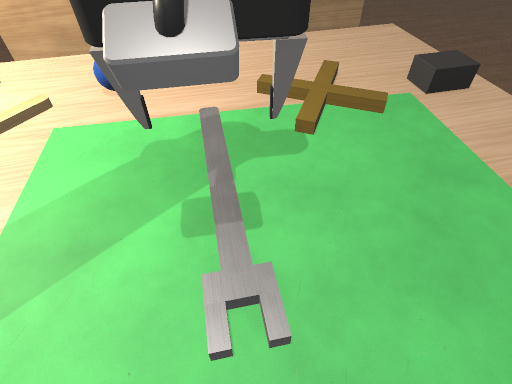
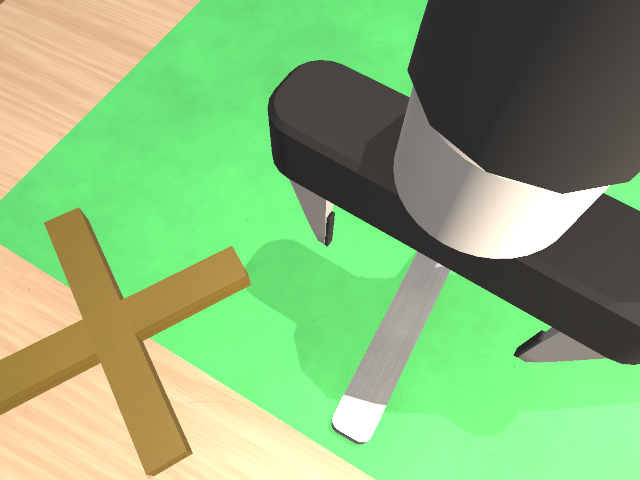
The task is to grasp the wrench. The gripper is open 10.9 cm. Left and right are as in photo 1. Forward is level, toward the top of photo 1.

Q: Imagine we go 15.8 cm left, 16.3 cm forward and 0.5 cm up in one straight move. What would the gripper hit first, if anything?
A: Nothing
